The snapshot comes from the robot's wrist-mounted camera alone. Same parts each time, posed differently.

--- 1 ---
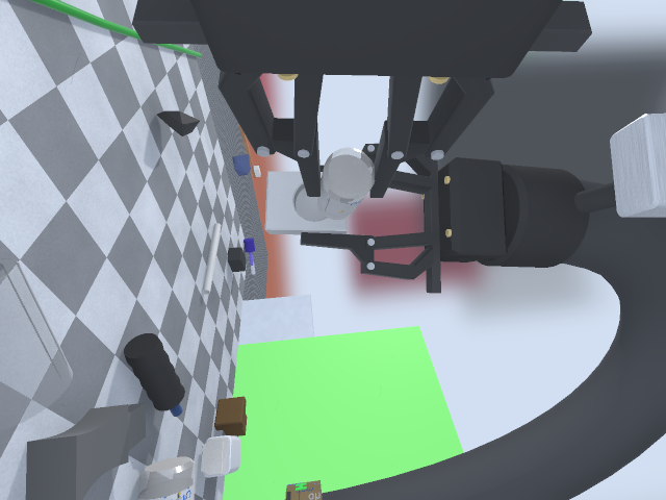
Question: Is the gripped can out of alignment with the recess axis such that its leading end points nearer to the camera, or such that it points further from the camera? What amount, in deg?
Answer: Further, 1 degree
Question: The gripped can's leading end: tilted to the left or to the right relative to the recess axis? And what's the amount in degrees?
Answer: Left, 6 degrees

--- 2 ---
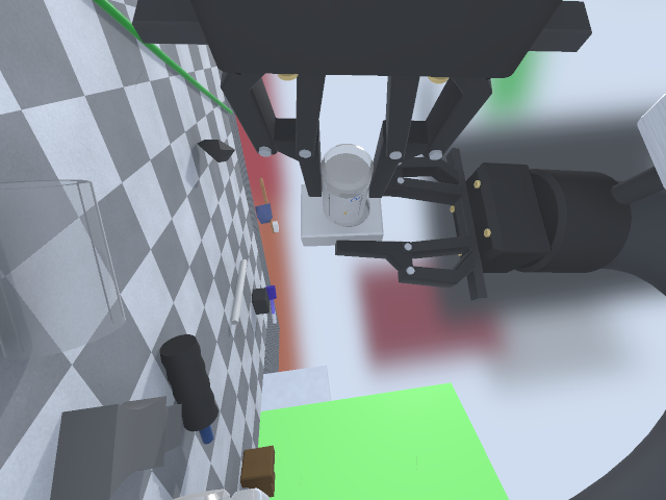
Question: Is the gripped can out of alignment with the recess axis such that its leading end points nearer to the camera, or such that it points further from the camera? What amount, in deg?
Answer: Further, 4 degrees
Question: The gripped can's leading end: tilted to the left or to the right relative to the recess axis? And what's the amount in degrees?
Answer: Left, 3 degrees
